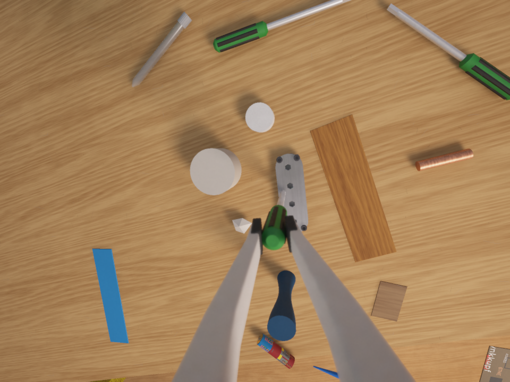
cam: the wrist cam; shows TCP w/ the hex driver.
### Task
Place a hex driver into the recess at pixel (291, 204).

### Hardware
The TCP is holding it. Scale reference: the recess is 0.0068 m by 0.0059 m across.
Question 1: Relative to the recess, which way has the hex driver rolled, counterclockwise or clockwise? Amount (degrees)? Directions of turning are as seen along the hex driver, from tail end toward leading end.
Hard to tell from this view: somewhere between 35 degrees clockwise and 11 degrees counterclockwise. A closer look or another angle would help.

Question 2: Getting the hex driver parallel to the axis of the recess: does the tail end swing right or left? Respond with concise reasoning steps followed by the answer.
Leading end at [283, 192]
50 mm back along its center line: [280, 202]
If it were straight, that would be at [279, 202]
The difference has a component of 1.5 px right
At about 1.12 px/mm, that's 1.5 / 1.12 = 1.3 mm
Its tail end leans asin(1.3 / 50) = 1° that way, so its leading end points left
Answer: left

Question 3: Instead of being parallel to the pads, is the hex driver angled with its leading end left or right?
right

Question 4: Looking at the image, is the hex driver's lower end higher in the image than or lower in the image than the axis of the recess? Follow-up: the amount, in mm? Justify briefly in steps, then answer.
Leading end at [283, 192], recess at [291, 204]
Gap along the axis ≈ 0.2 mm
Pushed straight in, it lands at [283, 192]
Its miss has a component of 11.6 px up in the image
Scale that way ≈ 0.89 px/mm
Offset = 11.6 / 0.89 = 13.0 mm
Answer: higher, 13.0 mm

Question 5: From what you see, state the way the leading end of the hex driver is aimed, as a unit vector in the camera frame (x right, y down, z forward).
[0.15, -0.18, 0.97]

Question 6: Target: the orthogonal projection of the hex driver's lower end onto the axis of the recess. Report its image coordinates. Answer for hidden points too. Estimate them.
[291, 204]
